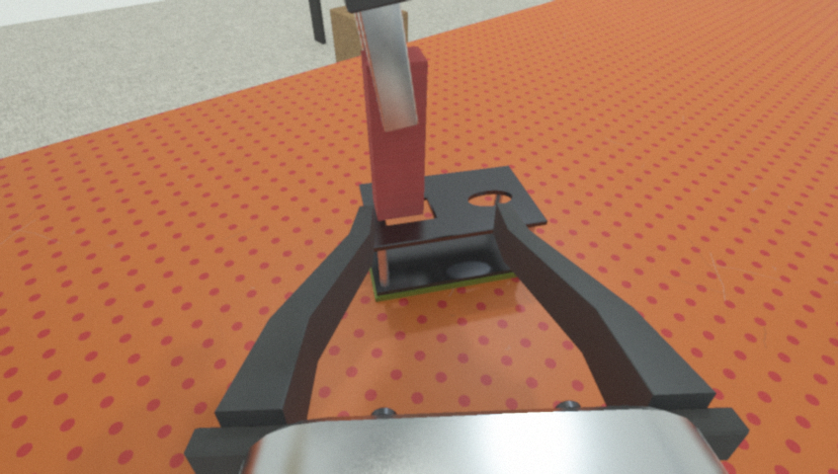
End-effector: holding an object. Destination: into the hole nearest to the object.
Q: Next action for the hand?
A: Shift the object 5 mm right. Then push it straight in.

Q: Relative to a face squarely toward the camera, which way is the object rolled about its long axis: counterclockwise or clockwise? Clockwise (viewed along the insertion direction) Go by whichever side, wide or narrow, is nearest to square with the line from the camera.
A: counterclockwise

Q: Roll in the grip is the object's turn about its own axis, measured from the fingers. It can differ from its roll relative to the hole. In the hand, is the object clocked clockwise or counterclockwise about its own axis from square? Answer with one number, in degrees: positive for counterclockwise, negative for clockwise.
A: 0.0

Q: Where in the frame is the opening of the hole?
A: (407, 209)

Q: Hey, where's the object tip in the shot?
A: (398, 207)

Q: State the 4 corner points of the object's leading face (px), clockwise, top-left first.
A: (373, 201), (416, 195), (423, 214), (378, 220)

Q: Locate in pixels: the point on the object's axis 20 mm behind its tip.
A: (397, 176)

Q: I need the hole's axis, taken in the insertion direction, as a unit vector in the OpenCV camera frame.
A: [-0.01, 0.72, 0.70]

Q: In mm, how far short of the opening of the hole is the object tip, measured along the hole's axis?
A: 2 mm

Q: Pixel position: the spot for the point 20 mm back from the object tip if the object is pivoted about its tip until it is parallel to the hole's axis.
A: (397, 176)

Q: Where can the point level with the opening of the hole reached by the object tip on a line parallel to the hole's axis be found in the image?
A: (398, 210)
